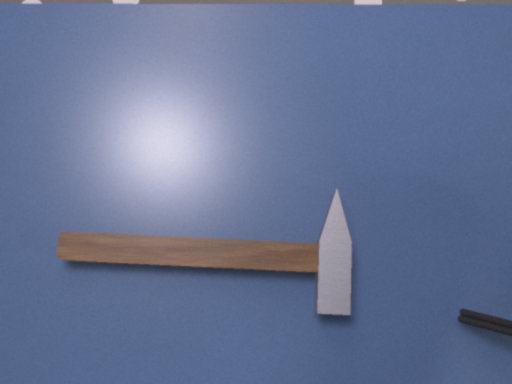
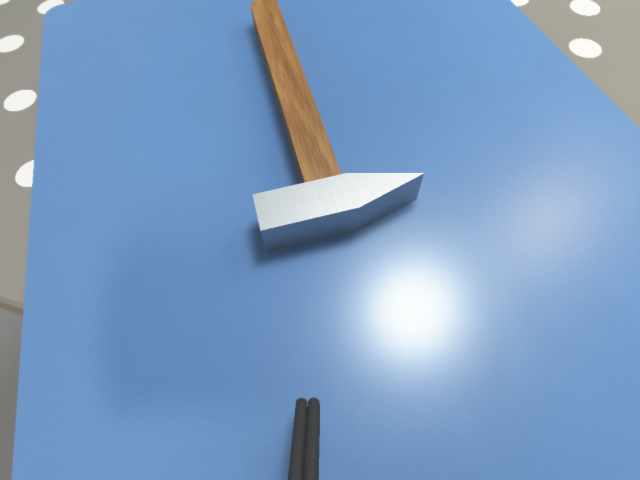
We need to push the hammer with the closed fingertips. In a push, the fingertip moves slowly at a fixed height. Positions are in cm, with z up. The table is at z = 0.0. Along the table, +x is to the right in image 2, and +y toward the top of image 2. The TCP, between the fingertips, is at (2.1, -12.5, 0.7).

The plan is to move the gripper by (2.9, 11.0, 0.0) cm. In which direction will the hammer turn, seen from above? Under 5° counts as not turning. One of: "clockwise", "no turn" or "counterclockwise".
counterclockwise

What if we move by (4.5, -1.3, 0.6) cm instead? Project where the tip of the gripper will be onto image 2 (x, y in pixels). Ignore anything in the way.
(439, 445)

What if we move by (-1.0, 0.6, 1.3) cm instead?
(277, 384)

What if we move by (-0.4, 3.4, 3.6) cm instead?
(290, 281)

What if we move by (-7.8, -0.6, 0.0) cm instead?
(96, 425)
